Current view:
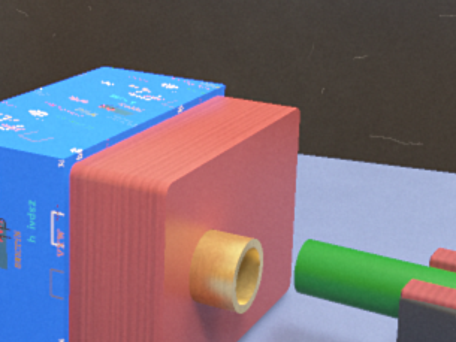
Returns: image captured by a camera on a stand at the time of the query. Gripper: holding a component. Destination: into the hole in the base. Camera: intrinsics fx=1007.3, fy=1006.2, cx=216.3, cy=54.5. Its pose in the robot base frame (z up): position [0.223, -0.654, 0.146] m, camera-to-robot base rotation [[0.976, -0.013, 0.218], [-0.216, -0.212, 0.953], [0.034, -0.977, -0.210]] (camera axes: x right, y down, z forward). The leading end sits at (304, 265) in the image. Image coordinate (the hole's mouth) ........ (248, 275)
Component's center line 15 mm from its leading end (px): (357, 279)
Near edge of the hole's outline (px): (237, 273)
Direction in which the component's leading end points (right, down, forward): [-0.88, -0.13, 0.46]
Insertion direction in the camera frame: [-0.90, -0.12, 0.43]
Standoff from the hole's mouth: 10.4 mm
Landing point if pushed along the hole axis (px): (269, 257)
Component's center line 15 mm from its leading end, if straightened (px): (358, 278)
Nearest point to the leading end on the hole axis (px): (285, 284)

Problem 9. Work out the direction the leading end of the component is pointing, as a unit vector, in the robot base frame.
[-0.75, 0.66, 0.00]

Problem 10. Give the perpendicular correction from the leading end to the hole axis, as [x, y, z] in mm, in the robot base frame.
[-8.6, -10.8, 0.1]

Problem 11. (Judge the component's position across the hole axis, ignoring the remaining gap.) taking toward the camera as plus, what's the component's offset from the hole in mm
-12.5 mm

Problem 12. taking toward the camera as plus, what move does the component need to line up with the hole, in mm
+12.5 mm

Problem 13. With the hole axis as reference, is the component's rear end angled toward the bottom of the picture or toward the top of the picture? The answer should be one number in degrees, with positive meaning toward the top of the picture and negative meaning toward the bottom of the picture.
-1
